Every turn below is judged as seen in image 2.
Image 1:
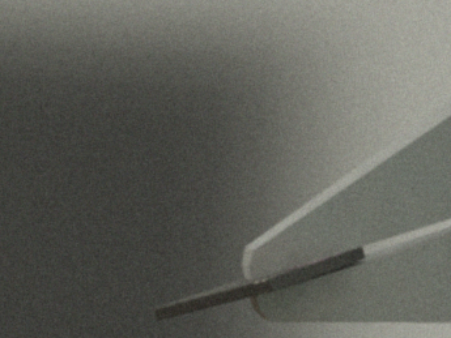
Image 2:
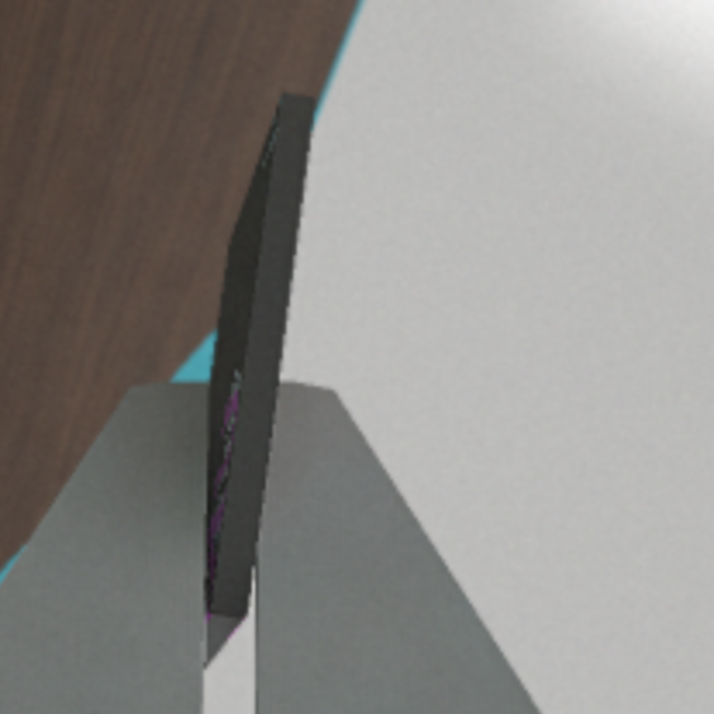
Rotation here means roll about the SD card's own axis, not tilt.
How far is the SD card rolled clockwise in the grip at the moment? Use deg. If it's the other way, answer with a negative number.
8
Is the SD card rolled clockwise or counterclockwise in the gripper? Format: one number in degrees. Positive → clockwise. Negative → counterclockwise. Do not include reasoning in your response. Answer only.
8
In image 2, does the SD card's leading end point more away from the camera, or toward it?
away
